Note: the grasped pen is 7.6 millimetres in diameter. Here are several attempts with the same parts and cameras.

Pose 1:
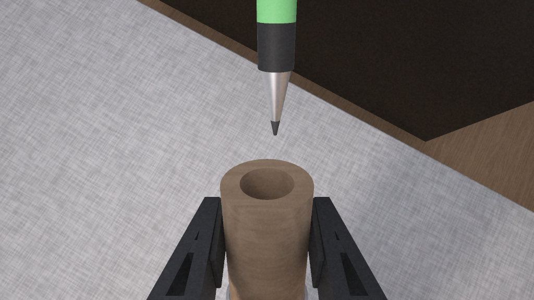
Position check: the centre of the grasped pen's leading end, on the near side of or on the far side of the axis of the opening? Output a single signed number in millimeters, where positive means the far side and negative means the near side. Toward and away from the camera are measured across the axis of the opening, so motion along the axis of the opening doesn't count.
-1.8
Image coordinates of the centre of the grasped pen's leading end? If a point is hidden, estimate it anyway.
(275,134)
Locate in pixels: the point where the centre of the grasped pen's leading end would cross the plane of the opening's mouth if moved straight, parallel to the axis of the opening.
(274,186)

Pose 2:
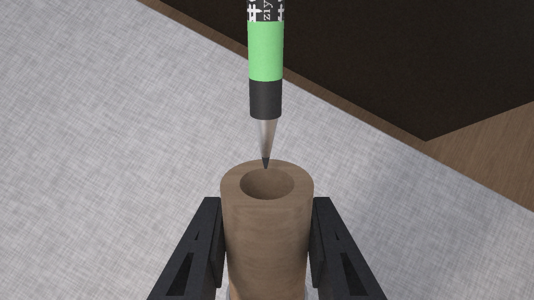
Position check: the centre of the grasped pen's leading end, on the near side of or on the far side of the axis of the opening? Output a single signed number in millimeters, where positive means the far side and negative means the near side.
2.3
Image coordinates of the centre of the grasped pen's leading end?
(265,168)
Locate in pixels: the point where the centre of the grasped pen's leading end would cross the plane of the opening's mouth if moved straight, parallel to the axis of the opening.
(265,177)

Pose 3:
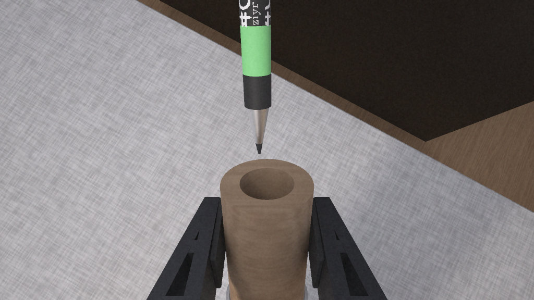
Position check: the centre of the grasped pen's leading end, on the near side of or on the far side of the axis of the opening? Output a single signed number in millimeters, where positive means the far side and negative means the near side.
14.0
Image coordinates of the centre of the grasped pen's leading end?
(259,153)
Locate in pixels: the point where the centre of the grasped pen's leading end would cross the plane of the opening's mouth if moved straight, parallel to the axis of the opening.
(259,156)
